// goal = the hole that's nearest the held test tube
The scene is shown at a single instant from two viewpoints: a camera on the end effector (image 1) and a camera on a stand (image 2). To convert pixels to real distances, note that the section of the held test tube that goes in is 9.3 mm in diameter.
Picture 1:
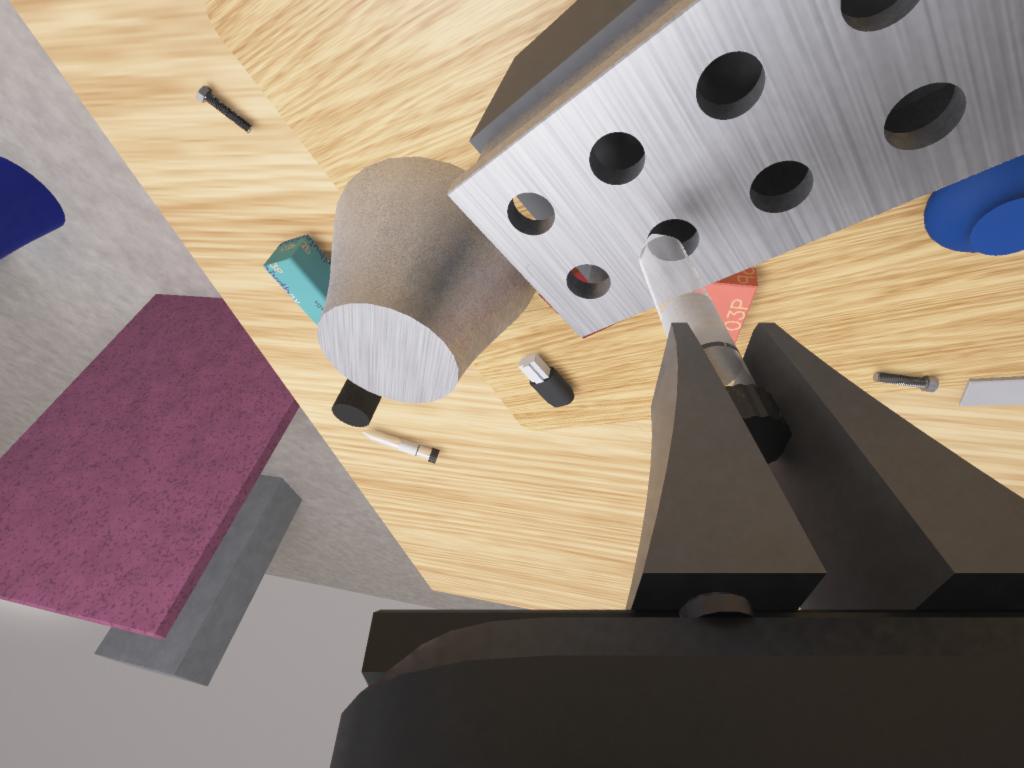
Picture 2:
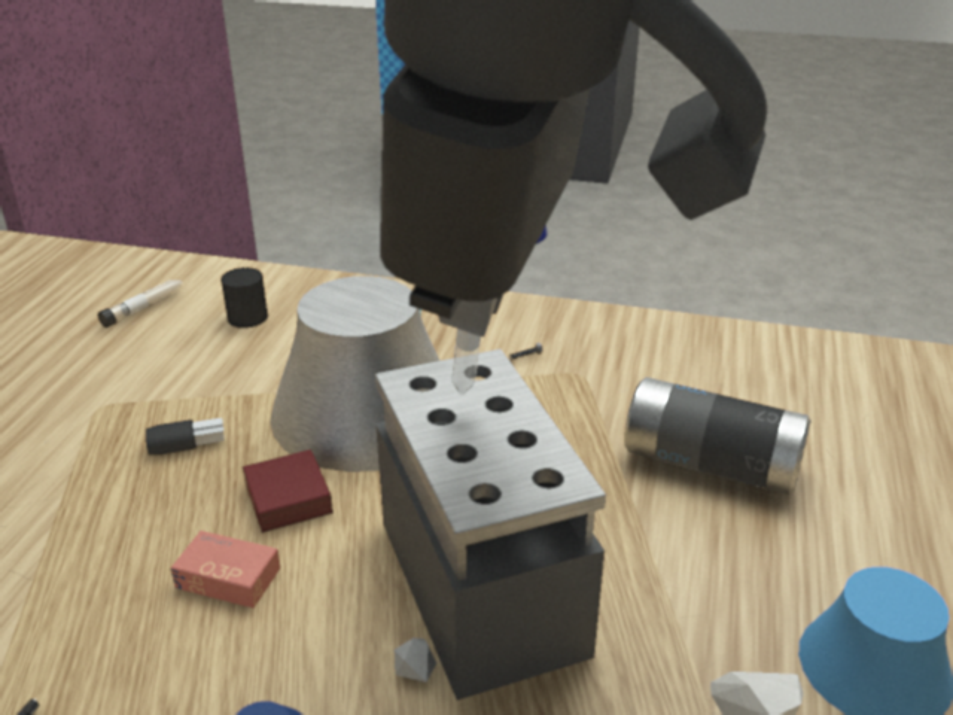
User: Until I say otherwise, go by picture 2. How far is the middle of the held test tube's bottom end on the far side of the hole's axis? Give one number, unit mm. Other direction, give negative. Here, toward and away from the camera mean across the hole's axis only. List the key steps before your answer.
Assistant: Picture 2: tip at [461, 393], hole at [441, 416]
Picture 1: tip at [653, 238], hole at [672, 240]
Let g be the gap along the axis, d the offset away from picture 2's camera, and s the offset to the right in picture 2
s ≈ 8.3 mm
In picture 2 it looks 9.1 mm out along the axis: 0.8 g + 0.6 d - 0.01 s = 9.1
In picture 1 it looks -4.2 mm across the axis (right is positive): -0.98 d - 0.2 s = -4.2
Solving: g = 9.5 mm, d = 2.6 mm
Final answer: 2.6
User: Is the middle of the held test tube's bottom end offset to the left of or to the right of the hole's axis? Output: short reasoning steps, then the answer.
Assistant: Tip at [461, 393], hole at [441, 416]
Gap along the axis ≈ 9.6 mm
Pushed straight in, it lands at [461, 412]
Its miss has a component of 20.5 px right
Scale that way ≈ 2.48 px/mm
Offset = 20.5 / 2.48 = 8.3 mm
Final answer: Right
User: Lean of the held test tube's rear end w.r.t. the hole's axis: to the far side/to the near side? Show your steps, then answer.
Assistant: If it were straight, the held test tube would be seen about 55° from end-on
It's seen about 40° from end-on
Its rear end leans 55 - 40 = 15° to the near side, so its tip points to the far side
Final answer: Near side
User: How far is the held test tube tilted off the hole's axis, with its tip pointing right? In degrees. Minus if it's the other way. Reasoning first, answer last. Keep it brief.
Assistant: Tip at [461, 393]
30 mm back along its center line: [467, 342]
If it were straight, that would be at [460, 329]
The difference has a component of 6.5 px right
At about 2.63 px/mm, that's 6.5 / 2.63 = 2.5 mm
Its rear end leans asin(2.5 / 30) = 5° that way, so its tip points left
Final answer: -5
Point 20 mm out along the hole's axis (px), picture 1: [670, 295]
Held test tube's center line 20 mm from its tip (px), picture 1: [674, 285]
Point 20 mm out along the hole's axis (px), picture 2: [440, 375]
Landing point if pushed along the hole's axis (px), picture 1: [655, 214]
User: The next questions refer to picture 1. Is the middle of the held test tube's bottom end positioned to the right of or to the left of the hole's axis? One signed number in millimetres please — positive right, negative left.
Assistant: -4.4
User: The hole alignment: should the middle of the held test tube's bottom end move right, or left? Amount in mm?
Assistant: 4.4 mm right
